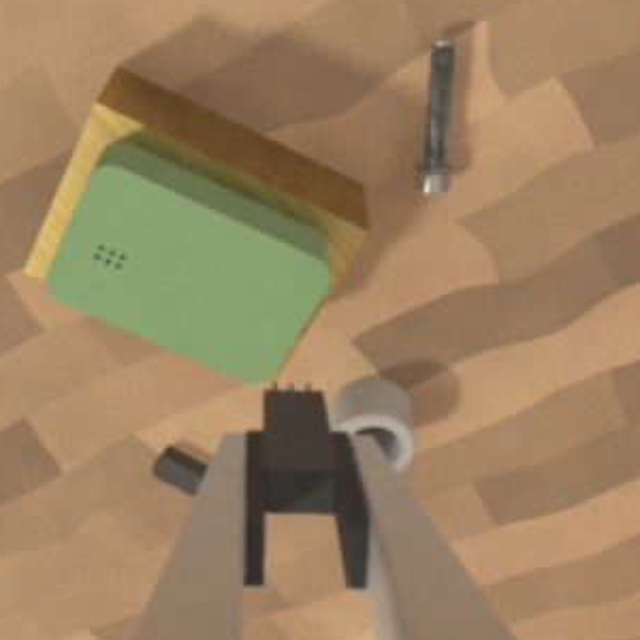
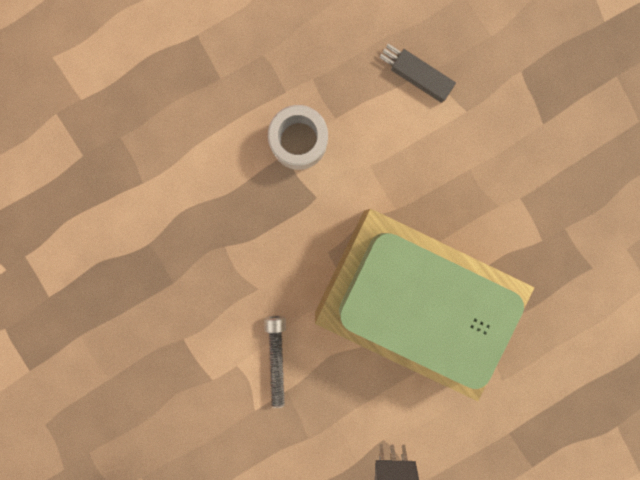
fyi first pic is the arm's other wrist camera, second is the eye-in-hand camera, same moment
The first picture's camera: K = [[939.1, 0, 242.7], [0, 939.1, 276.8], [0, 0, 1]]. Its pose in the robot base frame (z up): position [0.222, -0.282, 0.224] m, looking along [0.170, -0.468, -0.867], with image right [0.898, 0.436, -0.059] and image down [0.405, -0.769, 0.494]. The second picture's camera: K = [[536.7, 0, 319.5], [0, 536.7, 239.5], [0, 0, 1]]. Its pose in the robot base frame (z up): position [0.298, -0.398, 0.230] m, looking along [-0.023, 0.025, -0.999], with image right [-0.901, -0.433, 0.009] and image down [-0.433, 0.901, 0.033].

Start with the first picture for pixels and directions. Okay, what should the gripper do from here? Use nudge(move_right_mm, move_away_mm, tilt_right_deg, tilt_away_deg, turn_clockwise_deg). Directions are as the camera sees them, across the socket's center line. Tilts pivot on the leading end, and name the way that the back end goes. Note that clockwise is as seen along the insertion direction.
nudge(-37.0, 23.2, 1, 16, 25)
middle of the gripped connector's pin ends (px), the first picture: [290, 392]
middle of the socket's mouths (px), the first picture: [110, 257]
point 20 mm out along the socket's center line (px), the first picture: [92, 303]
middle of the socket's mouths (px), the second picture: [480, 326]
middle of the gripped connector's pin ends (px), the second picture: [391, 450]
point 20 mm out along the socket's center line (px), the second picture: [499, 339]
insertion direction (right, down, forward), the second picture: [-0.01, -0.03, 1.00]
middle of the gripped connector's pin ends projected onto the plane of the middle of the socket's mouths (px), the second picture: [364, 368]
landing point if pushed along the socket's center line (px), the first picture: [295, 201]
